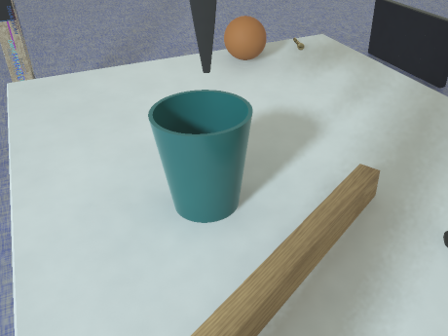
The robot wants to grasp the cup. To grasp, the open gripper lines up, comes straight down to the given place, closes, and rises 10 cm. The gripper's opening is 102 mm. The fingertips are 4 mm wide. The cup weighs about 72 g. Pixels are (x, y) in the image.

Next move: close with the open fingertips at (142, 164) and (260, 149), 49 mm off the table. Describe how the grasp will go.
It's held firmly, and lifts cleanly.
